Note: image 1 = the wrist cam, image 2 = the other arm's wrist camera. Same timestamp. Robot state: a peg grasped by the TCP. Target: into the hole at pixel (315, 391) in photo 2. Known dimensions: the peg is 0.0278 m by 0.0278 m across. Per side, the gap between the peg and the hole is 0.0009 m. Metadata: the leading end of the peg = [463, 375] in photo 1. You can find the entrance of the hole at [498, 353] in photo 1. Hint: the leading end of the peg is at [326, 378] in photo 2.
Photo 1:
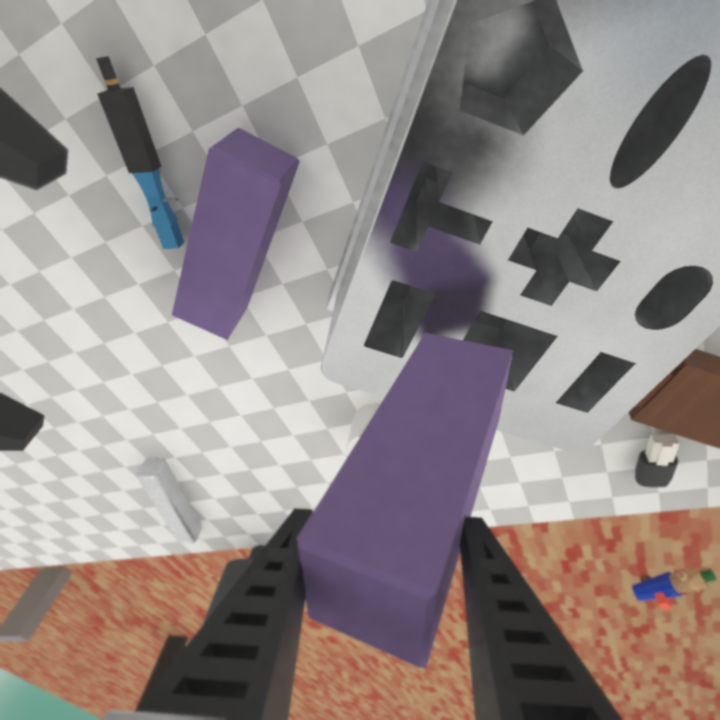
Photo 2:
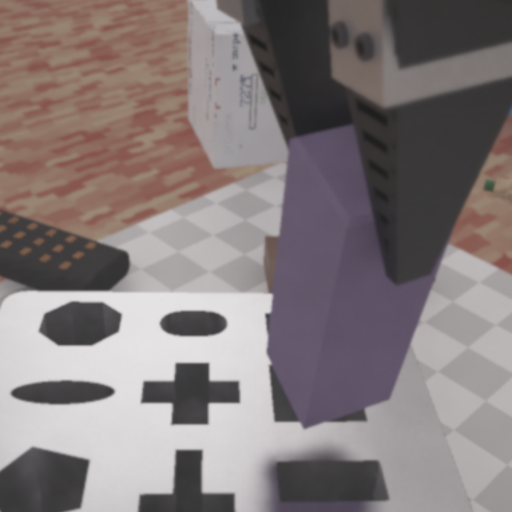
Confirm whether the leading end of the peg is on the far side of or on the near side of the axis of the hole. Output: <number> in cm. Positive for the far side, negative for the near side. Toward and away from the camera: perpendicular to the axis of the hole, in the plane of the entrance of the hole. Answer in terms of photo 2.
-1.52
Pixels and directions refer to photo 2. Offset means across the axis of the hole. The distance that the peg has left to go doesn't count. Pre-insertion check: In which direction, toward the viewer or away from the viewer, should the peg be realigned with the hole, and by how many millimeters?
Away from the viewer, 15.2 mm
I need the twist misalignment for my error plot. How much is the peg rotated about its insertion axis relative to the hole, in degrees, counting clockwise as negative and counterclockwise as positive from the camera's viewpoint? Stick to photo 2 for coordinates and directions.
20.4°
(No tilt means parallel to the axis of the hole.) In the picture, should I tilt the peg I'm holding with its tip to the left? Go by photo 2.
No
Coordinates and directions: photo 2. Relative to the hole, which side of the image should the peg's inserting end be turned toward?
Right
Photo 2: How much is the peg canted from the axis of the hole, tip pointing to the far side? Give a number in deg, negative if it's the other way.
19.3
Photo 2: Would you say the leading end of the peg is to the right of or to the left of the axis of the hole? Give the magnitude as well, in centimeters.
0.28 cm right
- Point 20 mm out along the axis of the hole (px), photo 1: [506, 392]
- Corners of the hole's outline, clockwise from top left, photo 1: [480, 310], [558, 336], [514, 391], [444, 370]
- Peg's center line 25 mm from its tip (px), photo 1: [443, 421]
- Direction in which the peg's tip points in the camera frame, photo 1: [0.40, -0.52, 0.75]
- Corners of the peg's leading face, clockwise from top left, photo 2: [270, 357], [345, 333], [383, 399], [305, 427]
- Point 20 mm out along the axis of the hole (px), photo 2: [321, 342]
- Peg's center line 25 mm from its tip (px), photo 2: [337, 329]
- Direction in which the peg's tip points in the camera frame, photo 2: [-0.07, 0.61, 0.79]
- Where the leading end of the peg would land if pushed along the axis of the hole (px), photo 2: [321, 423]
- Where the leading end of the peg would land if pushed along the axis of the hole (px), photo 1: [460, 341]
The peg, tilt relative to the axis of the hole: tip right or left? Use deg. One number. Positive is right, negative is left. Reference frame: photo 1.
16.1
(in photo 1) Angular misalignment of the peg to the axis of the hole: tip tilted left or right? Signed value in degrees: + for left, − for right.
-16.1
